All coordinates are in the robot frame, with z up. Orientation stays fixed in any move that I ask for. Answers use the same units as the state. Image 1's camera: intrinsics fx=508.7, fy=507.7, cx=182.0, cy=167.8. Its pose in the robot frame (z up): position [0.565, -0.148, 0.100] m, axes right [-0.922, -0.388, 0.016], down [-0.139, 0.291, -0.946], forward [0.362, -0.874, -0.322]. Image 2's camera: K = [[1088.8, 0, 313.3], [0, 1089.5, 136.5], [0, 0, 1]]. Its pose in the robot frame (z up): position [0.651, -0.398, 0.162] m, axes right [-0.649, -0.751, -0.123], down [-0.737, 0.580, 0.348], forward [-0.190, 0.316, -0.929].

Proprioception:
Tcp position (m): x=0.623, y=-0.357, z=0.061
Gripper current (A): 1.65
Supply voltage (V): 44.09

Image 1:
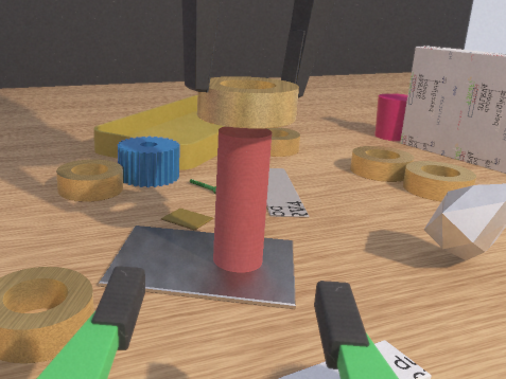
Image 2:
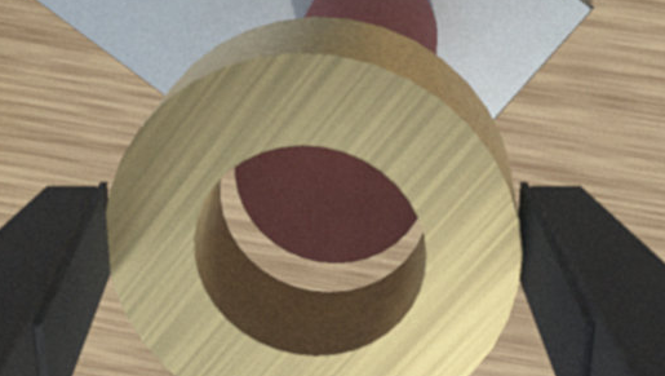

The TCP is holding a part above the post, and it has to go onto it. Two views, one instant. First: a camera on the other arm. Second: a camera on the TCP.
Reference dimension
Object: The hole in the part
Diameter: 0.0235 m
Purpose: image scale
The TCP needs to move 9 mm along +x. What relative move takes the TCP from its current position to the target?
x=0.009, y=0.000, z=0.000
